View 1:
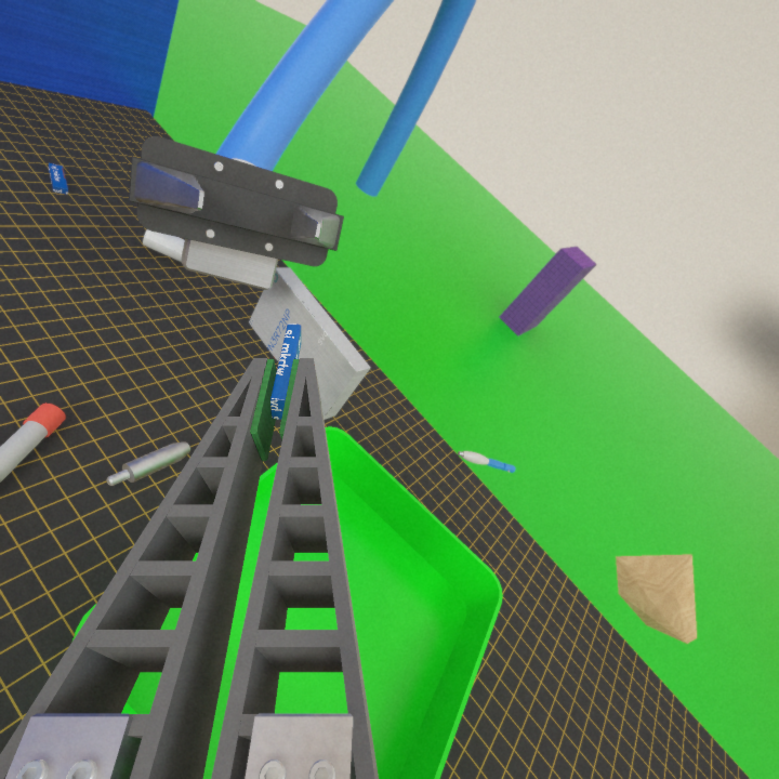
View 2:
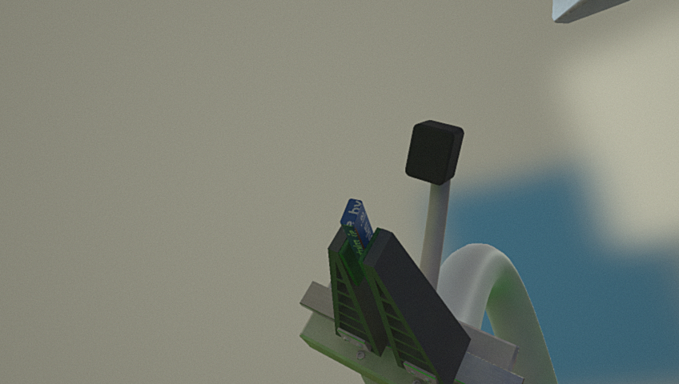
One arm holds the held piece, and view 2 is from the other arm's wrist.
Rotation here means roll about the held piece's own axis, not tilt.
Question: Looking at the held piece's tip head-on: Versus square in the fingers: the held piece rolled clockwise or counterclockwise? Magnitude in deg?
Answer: 9° counterclockwise
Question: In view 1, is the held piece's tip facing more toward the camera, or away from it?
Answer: Away
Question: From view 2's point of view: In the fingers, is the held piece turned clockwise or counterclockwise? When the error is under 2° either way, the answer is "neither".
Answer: Counterclockwise
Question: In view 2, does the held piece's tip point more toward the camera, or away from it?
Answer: Toward
